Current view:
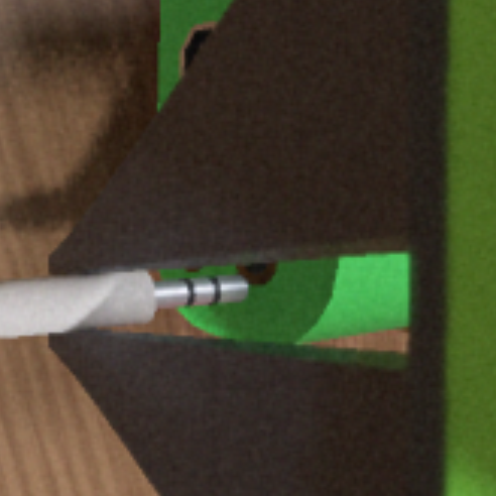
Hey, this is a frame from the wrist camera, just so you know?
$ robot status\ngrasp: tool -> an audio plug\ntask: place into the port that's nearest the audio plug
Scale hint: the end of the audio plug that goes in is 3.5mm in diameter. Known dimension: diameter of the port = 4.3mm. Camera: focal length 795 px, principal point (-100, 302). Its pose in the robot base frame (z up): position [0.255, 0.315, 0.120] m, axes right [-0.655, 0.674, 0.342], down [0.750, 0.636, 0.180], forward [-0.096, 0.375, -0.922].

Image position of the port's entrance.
(255, 257)
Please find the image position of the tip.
(242, 287)
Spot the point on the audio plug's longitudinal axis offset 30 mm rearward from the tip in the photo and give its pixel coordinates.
(17, 307)
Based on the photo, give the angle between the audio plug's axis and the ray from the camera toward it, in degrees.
54°
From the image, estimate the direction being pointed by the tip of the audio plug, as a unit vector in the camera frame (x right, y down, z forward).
[0.97, -0.08, 0.21]
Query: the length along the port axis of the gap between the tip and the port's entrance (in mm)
2 mm
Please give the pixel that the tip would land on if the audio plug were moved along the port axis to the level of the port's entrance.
(253, 286)
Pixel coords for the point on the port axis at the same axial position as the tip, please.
(244, 259)
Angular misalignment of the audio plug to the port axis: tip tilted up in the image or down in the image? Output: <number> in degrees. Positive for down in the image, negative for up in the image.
2
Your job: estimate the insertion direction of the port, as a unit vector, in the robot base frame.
[-0.73, 0.69, 0.00]
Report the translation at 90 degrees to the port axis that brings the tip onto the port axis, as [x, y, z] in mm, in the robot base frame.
[-2.5, -2.7, 0.1]
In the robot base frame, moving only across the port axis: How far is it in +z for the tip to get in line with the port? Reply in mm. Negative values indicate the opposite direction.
0
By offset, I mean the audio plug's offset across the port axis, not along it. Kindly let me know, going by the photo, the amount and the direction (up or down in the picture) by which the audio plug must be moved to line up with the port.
Up, 4 mm
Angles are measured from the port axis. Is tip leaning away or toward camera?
toward
